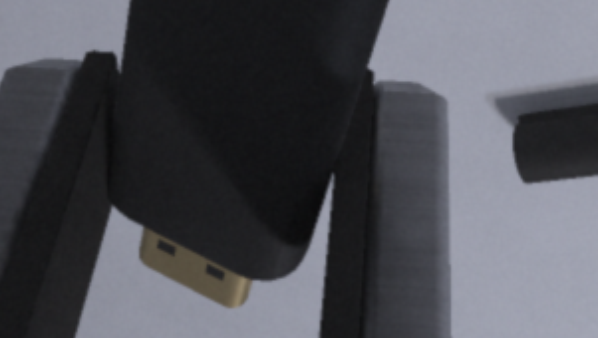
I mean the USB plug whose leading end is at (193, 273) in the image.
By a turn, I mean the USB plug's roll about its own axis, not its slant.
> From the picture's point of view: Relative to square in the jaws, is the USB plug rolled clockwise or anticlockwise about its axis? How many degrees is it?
clockwise, 18°
